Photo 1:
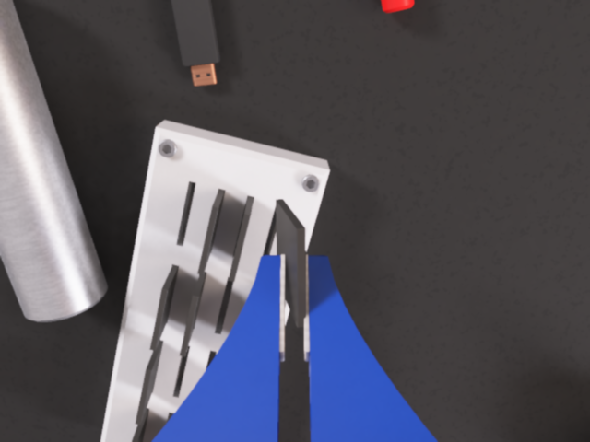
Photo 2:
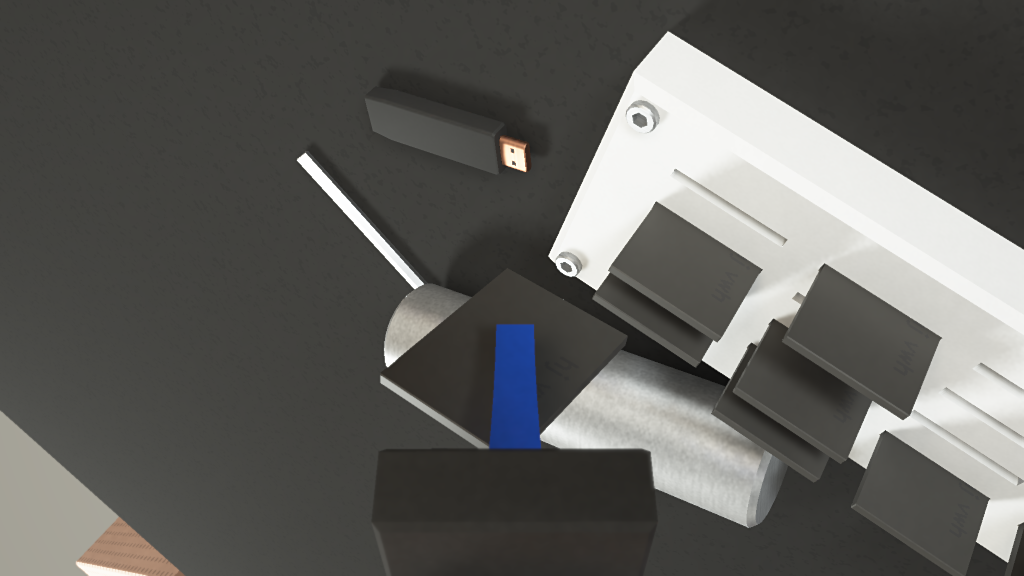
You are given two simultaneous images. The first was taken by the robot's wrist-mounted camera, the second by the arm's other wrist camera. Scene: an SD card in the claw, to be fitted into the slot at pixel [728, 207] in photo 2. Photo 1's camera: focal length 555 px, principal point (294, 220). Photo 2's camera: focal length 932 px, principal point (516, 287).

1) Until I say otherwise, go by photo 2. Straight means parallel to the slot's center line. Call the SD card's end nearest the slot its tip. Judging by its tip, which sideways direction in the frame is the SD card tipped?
Right
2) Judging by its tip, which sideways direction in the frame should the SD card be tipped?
Left
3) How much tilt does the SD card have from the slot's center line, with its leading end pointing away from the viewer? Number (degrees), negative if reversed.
8
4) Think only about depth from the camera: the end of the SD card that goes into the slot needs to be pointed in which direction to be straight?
Toward the camera
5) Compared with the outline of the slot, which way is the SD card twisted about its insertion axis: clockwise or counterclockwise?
It's twisted counterclockwise.
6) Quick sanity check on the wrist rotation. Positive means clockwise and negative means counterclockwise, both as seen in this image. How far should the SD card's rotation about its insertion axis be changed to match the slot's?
15°
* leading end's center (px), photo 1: (279, 240)
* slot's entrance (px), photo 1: (271, 234)
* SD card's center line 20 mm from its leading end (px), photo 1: (292, 262)
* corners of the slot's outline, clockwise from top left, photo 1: (276, 202), (283, 203), (267, 265), (260, 264)
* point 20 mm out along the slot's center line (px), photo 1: (270, 256)
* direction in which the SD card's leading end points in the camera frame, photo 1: [-0.18, -0.25, 0.95]
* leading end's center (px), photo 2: (565, 304)
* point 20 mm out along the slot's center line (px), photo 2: (682, 277)
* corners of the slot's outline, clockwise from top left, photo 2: (675, 168), (787, 239), (781, 247), (670, 176)
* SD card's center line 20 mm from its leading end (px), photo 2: (492, 372)
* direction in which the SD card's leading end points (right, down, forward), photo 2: [0.59, -0.50, 0.63]
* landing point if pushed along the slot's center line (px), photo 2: (666, 168)
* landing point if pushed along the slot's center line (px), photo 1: (280, 199)
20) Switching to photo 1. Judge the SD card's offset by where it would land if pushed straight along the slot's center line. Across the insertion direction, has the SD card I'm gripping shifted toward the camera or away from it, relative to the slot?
It has shifted toward the camera.
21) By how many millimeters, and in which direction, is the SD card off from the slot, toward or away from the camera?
13.3 mm toward the camera
